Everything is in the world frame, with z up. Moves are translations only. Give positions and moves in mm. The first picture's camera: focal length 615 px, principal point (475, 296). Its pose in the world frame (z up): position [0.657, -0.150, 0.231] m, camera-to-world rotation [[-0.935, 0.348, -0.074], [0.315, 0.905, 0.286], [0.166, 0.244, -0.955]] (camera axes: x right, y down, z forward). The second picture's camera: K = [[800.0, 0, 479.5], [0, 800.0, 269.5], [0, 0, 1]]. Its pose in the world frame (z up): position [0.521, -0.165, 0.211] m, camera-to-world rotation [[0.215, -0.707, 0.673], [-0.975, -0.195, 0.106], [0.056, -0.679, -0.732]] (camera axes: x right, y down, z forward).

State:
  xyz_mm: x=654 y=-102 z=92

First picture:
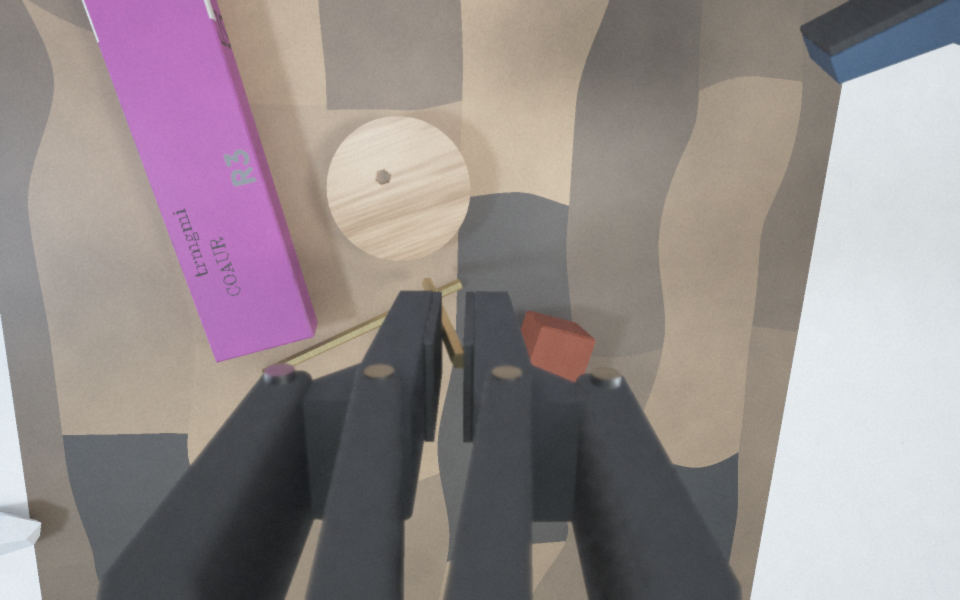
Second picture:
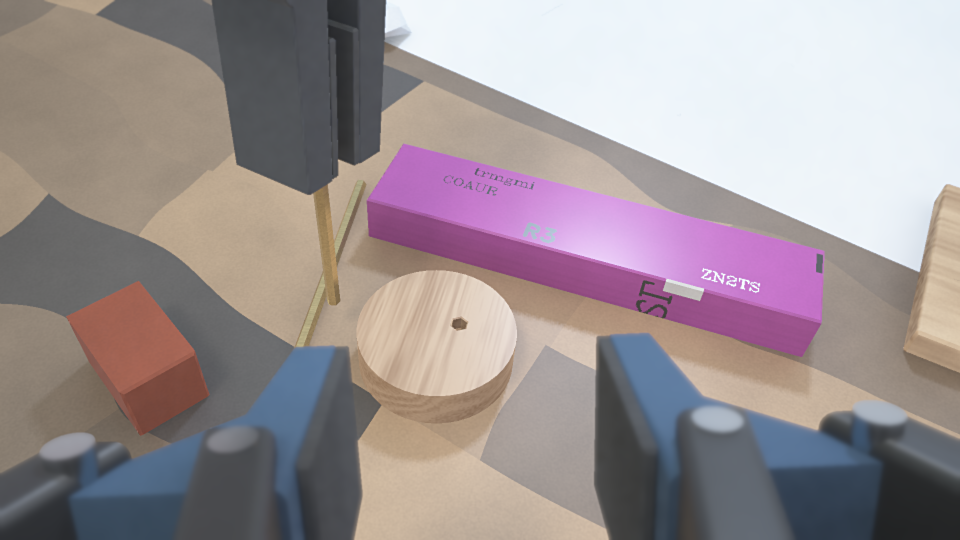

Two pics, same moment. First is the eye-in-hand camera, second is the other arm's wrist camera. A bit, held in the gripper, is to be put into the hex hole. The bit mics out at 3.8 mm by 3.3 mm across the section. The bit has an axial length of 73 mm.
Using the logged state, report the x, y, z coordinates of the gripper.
x=654 y=-102 z=92
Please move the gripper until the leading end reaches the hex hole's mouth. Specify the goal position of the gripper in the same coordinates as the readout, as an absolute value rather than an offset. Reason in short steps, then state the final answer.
Now at x=654 y=-102 z=92
Move by x=1 y=-35 z=0
x: 654 + 1 = 655
y: -102 - 35 = -137
z: 92 + 0 = 92
Final answer: x=655 y=-137 z=92
